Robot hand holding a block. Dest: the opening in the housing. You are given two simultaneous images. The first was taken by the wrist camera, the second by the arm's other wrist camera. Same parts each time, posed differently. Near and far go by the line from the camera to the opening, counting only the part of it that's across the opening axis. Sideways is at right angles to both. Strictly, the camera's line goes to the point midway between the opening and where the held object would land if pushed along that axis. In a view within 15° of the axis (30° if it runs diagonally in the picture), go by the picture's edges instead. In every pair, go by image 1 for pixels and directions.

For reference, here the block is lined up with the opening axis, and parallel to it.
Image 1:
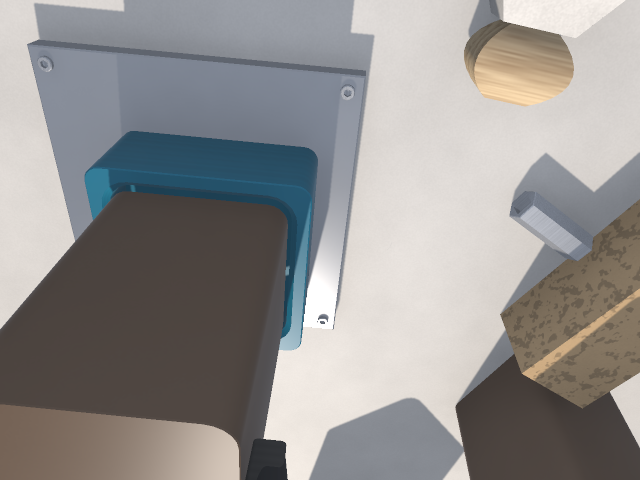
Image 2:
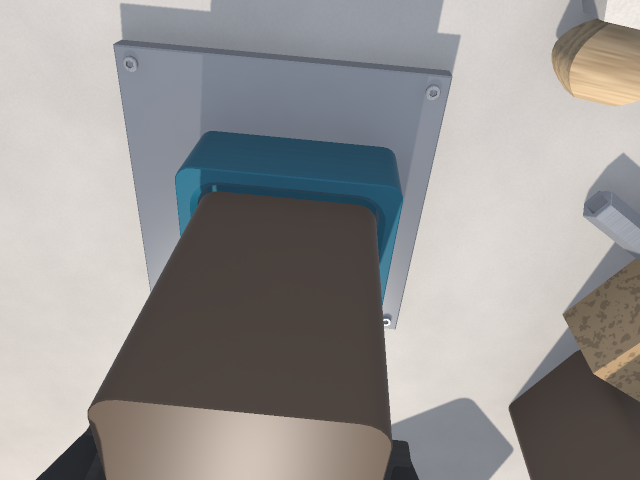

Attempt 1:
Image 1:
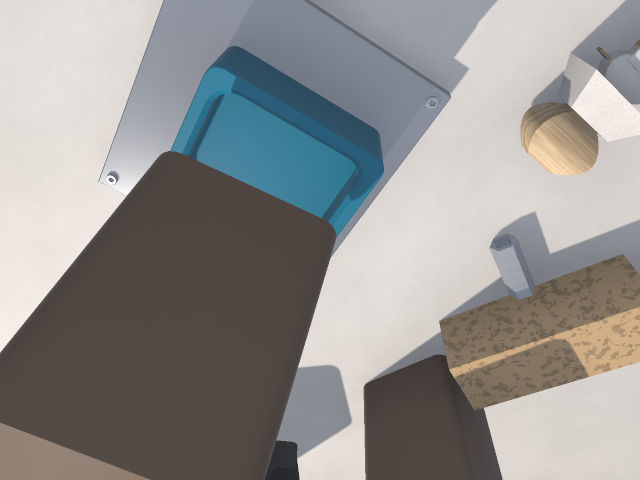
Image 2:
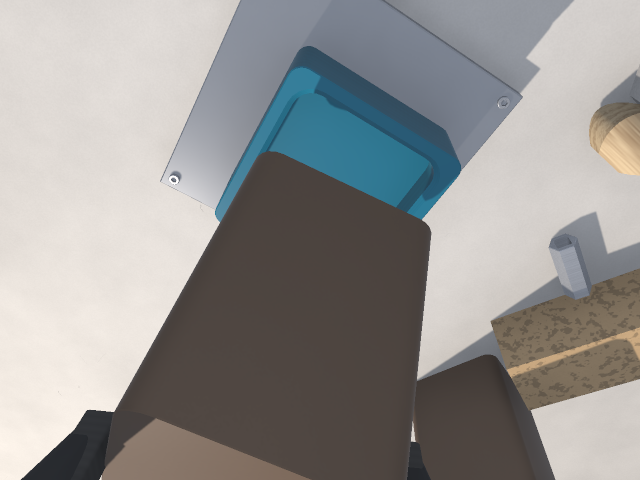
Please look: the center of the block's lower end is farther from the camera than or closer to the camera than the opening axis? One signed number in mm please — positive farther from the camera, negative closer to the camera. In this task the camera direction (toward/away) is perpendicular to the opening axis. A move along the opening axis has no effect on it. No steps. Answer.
2.9
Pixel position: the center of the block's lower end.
[230, 246]
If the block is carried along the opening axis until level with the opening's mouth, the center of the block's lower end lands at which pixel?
[249, 197]

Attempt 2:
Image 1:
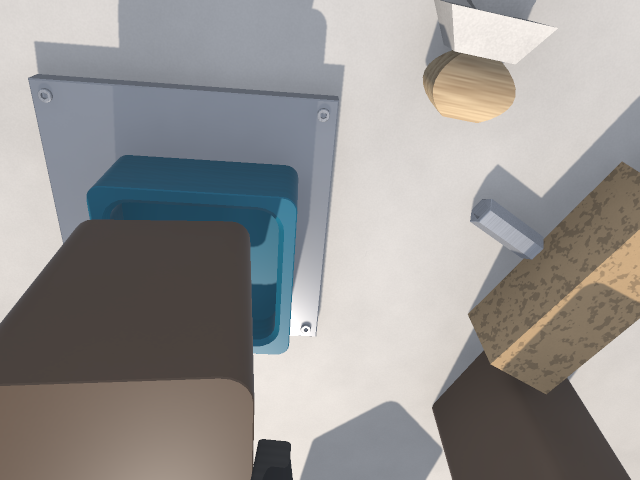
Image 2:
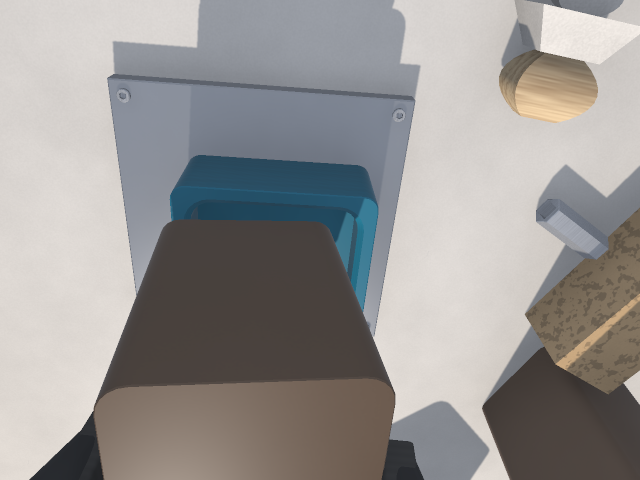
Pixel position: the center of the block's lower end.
[168, 294]
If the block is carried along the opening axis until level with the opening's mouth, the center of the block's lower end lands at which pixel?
[174, 279]
